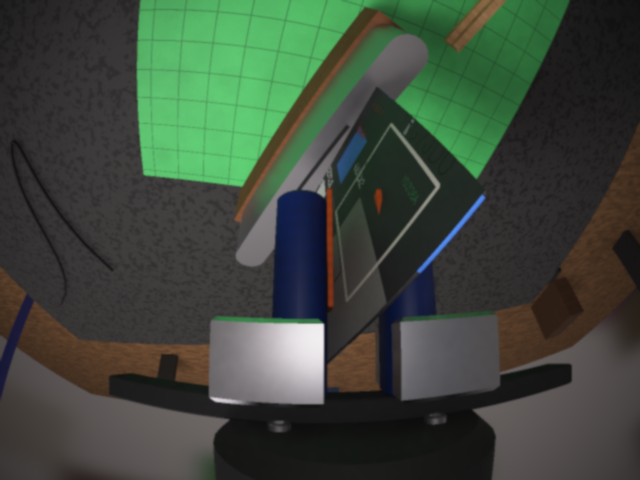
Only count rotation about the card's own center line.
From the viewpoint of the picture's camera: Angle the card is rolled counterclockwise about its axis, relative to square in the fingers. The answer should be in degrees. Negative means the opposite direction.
-27
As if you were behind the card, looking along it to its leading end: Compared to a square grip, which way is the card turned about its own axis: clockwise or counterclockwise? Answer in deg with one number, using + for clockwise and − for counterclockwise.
27
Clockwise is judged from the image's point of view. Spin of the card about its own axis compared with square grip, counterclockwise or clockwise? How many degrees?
clockwise, 27 degrees
